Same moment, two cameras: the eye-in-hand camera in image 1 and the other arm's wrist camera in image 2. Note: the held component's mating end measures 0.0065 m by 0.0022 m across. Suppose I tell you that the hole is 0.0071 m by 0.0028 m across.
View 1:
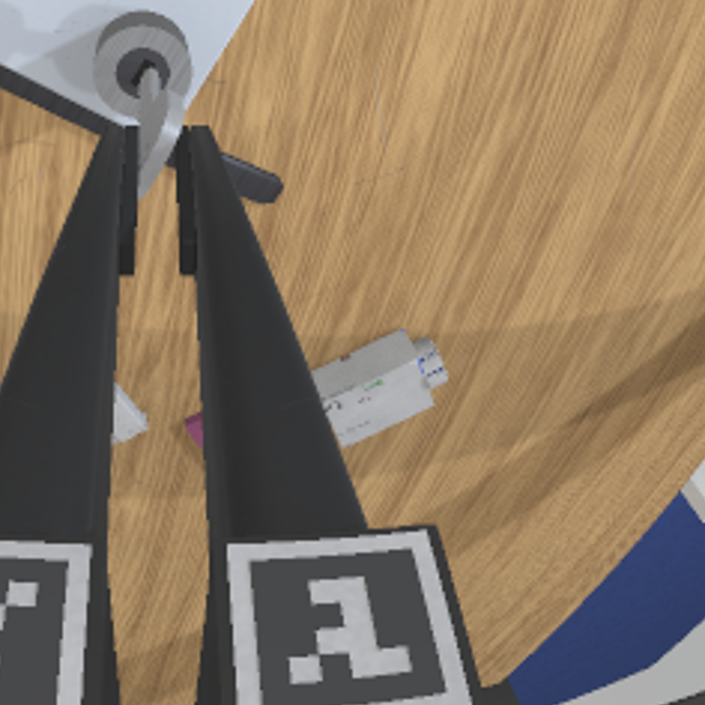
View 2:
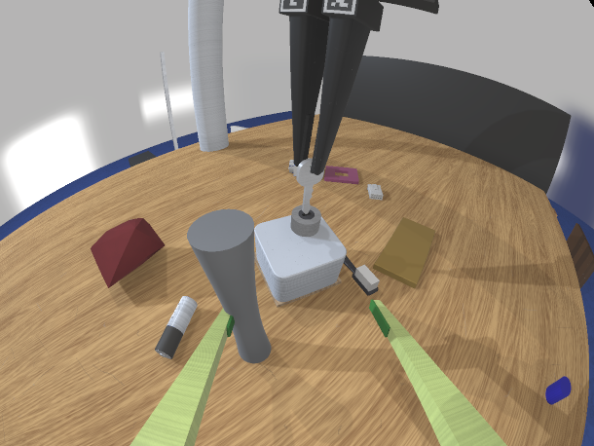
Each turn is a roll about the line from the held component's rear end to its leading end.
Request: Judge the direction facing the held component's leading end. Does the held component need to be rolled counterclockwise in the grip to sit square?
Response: no

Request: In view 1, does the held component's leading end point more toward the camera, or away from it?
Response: away

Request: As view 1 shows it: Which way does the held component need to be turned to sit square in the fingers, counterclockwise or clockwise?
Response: counterclockwise

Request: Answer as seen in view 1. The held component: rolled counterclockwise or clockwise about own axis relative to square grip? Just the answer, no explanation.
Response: clockwise
